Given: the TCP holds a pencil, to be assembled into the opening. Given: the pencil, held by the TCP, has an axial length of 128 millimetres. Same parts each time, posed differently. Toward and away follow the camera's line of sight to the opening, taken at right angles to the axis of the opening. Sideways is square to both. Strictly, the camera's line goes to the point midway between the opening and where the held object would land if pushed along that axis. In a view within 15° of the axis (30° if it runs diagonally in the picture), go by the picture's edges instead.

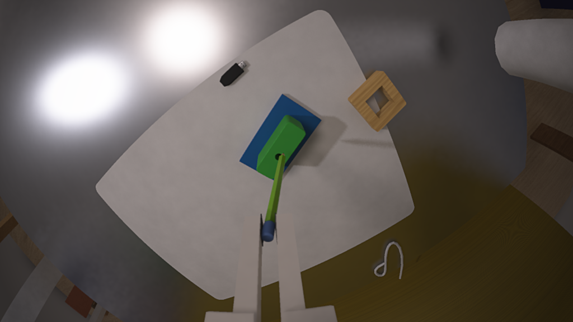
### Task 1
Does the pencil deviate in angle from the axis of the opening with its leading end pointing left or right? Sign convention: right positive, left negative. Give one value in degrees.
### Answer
7
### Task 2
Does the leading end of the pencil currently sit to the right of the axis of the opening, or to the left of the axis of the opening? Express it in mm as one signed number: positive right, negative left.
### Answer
5.4
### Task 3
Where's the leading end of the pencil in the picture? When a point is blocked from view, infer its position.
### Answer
(283, 153)
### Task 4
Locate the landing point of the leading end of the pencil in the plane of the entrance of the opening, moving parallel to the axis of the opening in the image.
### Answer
(282, 149)

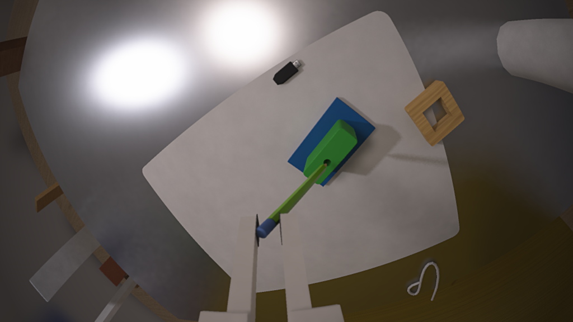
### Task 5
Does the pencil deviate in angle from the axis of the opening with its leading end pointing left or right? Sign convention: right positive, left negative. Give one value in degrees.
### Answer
15
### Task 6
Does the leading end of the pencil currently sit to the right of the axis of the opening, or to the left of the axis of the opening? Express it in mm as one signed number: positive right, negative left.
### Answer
-0.5
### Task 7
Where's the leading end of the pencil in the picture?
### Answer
(326, 163)
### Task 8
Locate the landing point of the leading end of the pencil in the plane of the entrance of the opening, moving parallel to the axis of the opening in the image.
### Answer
(327, 160)

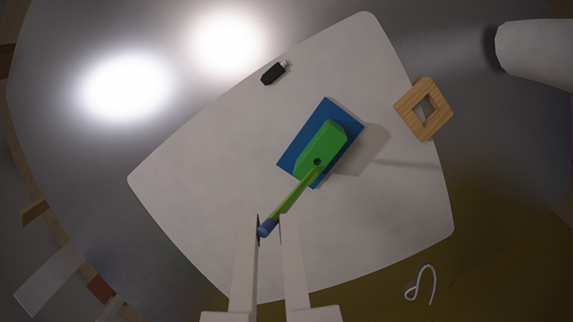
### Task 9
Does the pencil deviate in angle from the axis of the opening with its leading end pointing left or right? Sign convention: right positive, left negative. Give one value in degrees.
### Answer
14
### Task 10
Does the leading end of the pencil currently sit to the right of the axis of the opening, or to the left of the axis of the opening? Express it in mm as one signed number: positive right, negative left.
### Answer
0.0
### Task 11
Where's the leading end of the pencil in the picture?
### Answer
(317, 167)
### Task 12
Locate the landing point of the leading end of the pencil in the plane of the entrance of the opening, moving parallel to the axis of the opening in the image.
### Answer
(317, 167)

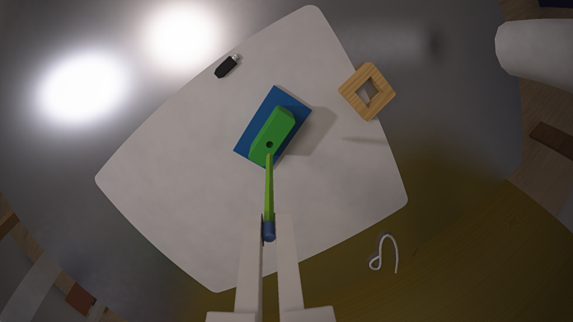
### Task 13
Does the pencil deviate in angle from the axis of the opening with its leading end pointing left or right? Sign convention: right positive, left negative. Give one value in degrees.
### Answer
0
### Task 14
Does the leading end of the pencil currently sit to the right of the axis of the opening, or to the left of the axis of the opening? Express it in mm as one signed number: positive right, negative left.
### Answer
0.0
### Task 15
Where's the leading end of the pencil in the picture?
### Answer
(269, 152)
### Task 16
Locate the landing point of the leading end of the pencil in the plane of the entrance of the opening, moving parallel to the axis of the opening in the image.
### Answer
(269, 144)

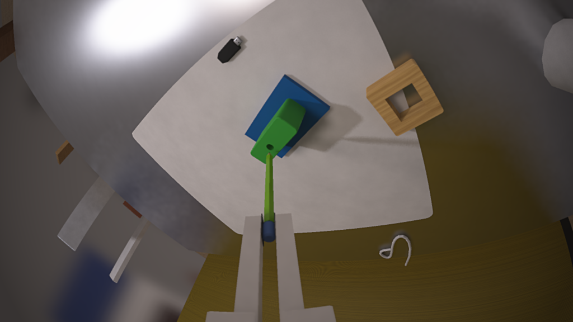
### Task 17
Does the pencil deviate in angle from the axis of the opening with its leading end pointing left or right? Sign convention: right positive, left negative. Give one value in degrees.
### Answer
-9
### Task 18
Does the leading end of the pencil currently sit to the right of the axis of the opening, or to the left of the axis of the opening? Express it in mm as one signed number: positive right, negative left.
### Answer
1.9
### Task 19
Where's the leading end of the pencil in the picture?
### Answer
(269, 152)
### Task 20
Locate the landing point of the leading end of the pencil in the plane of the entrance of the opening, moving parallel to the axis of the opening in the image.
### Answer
(270, 150)

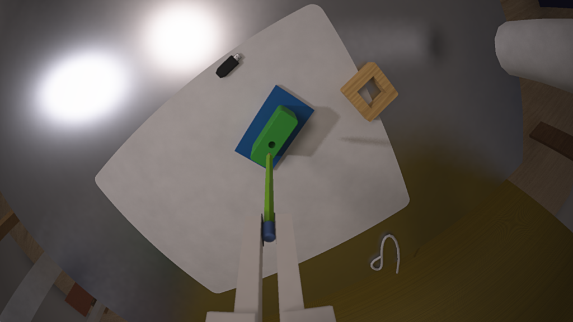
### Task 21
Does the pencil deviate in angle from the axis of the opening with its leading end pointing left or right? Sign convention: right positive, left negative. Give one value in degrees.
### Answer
0
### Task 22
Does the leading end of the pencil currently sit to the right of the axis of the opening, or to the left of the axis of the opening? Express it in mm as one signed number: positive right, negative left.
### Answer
-2.6
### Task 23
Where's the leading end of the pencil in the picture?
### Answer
(269, 152)
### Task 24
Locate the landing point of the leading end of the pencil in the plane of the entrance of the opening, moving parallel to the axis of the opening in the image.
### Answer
(269, 145)

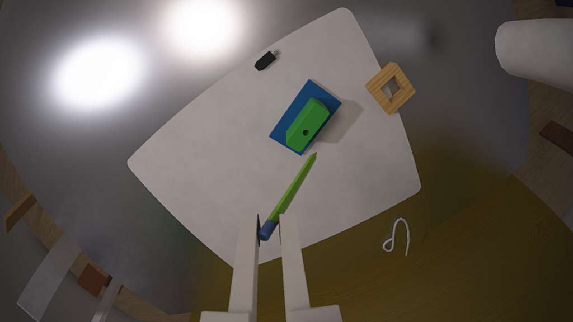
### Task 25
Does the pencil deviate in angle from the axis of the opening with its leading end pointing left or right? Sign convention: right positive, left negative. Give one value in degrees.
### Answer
19
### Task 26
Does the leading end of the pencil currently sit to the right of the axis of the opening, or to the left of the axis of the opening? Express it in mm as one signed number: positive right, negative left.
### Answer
5.6
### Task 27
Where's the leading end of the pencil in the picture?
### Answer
(316, 152)
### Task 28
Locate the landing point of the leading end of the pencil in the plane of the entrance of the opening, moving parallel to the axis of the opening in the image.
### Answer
(309, 129)
